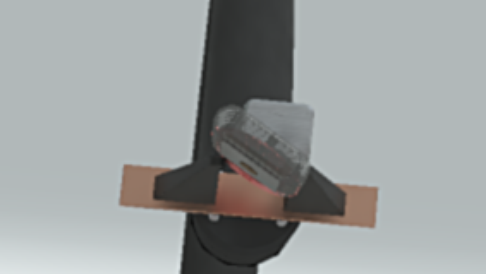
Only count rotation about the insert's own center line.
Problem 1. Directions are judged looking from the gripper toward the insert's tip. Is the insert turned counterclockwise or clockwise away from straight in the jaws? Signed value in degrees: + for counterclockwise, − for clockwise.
31
